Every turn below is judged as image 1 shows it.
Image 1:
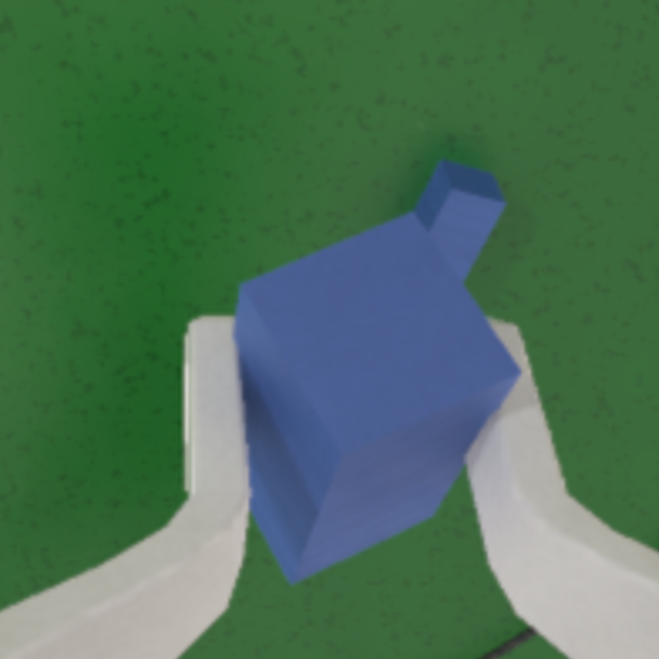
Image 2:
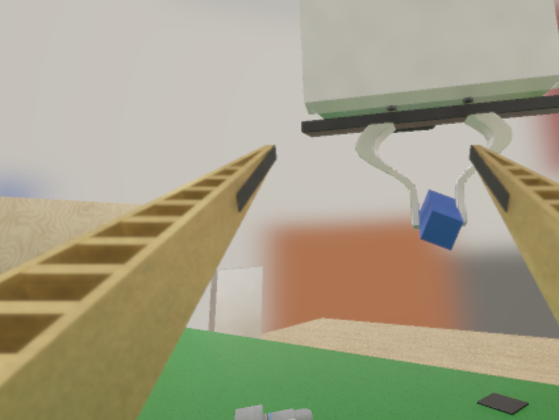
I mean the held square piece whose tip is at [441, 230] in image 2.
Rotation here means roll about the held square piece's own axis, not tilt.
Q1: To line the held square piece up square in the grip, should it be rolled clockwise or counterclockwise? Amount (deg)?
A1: 26 deg clockwise
